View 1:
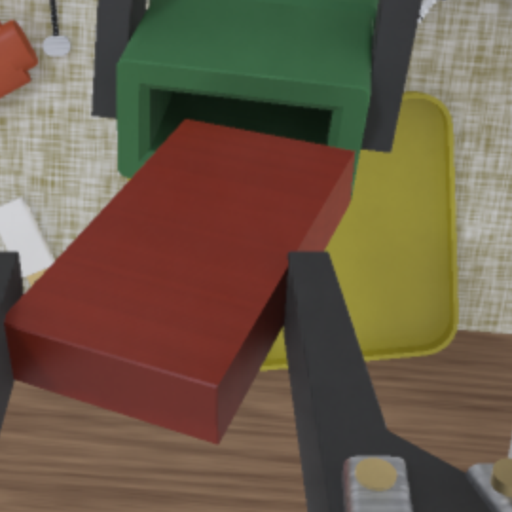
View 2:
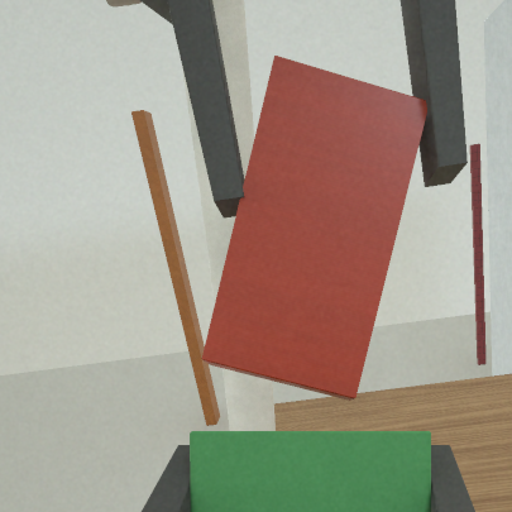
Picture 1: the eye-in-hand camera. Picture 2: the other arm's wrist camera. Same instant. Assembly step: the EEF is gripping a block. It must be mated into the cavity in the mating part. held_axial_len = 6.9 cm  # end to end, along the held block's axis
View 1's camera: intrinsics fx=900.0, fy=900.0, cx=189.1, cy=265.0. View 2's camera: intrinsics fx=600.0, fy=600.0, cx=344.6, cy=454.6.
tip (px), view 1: [267, 160]
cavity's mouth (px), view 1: [236, 135]
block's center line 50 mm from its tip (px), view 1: [160, 307]
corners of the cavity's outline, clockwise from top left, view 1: [148, 92], [332, 114], [322, 177], [147, 155]
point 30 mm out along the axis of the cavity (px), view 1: [215, 214]
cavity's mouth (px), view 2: [313, 431]
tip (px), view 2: [280, 381]
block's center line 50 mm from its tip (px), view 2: [331, 172]
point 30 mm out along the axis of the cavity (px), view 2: [313, 304]
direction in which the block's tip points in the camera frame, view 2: [-0.24, 0.97, 0.04]
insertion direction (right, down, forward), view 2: [0.00, 1.00, 0.04]
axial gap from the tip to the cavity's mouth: 11.6 mm
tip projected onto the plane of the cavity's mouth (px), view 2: [280, 431]
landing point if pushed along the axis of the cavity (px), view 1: [273, 131]
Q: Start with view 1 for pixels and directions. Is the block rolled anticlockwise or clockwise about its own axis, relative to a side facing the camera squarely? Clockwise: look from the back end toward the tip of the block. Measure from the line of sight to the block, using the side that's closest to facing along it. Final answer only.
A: anticlockwise
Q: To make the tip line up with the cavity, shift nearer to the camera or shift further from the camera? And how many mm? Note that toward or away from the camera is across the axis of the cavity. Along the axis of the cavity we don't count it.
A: further, 3.0 mm
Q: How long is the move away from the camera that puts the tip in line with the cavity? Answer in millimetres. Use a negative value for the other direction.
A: 3.0
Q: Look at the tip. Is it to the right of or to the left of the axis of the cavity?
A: right
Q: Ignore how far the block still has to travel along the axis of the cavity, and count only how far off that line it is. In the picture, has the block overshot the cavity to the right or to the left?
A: It has overshot to the right.
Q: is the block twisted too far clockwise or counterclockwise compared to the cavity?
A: counterclockwise
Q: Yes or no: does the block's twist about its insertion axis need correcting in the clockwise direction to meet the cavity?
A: Yes
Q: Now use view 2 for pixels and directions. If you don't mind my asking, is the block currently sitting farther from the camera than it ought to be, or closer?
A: closer
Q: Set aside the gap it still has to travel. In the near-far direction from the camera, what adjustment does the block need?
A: Move it farther from the camera.
